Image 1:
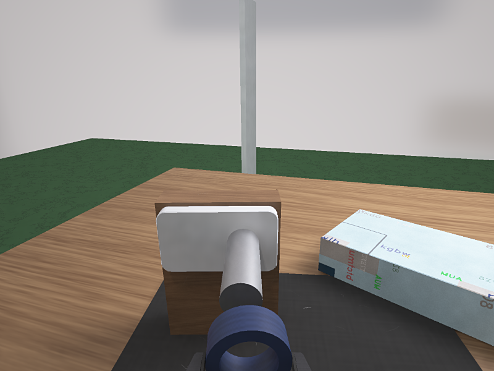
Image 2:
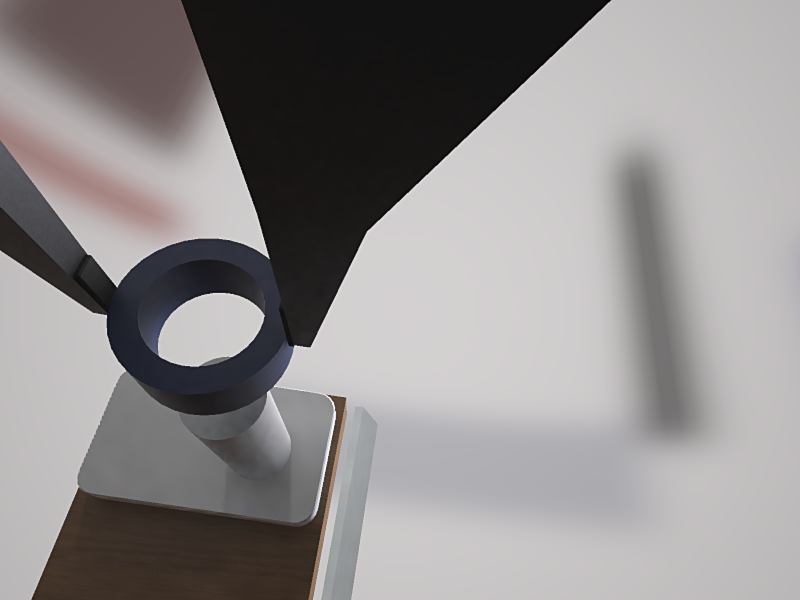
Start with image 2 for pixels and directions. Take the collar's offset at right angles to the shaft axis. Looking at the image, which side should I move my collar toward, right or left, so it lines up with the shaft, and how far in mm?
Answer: Left, 3.6 mm

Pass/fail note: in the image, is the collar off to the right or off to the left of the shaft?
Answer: Off to the right

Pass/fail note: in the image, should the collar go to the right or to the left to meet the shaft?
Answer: To the left

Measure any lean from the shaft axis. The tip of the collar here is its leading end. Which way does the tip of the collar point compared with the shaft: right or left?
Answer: Left

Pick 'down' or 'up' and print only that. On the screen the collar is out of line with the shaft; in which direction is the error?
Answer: up

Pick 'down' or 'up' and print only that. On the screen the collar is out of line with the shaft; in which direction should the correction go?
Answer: down

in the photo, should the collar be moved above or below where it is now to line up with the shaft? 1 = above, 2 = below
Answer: 2
